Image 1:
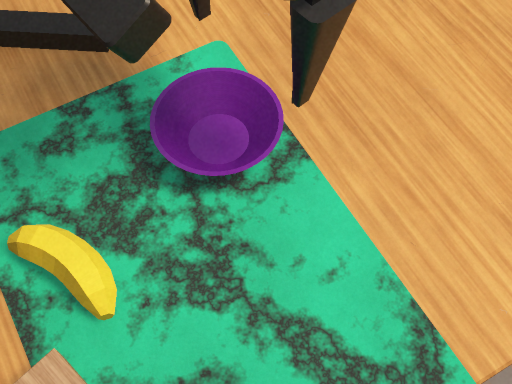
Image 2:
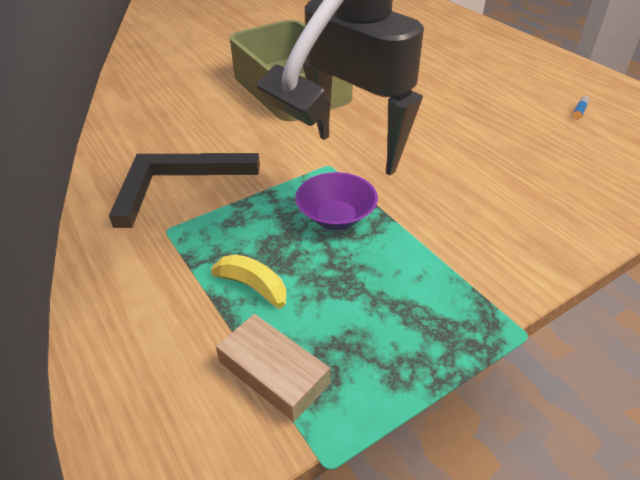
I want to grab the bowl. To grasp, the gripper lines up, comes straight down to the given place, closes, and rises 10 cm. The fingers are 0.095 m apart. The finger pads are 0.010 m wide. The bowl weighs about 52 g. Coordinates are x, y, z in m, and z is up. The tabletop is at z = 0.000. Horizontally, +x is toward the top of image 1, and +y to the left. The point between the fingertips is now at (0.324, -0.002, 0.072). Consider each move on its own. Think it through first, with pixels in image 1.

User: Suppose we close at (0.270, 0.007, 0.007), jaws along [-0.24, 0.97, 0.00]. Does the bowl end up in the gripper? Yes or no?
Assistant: Open fingertips: (172, 188) and (300, 162)
Their height above the table: 0.007 m
Way in: clear.
The fingers overlap it by 0.022 m from their tips.
They only catch its edge, so the first finger pushes it aside.
Answer: No

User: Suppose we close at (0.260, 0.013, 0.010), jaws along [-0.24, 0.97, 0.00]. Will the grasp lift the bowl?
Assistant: Open fingertips: (163, 198) and (293, 171)
Their height above the table: 0.010 m
Way in: clear.
The fingers overlap it by 0.019 m from their tips.
They meet a corner or a slope.
That's too steep for friction to hold.
Answer: No
